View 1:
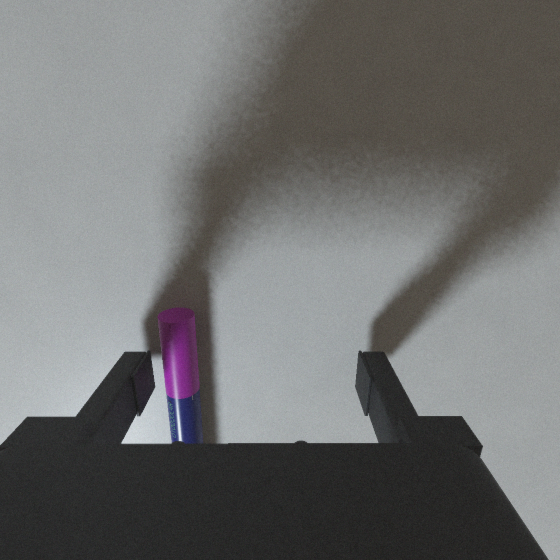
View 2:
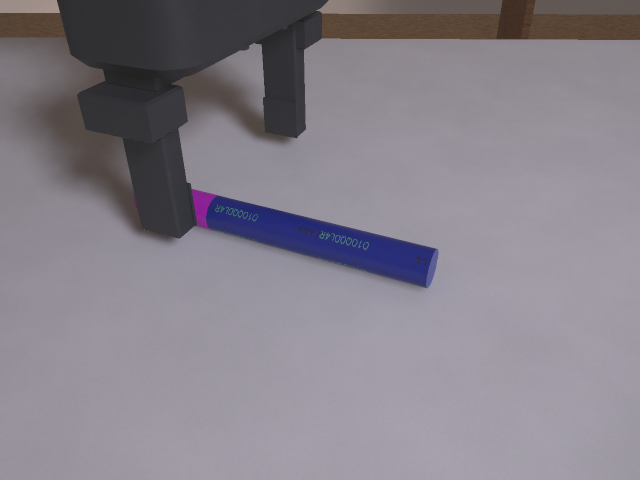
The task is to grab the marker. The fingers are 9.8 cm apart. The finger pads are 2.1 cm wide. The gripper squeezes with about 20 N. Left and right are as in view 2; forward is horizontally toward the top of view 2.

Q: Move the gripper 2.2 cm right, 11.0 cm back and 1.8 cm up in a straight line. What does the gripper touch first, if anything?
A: Nothing
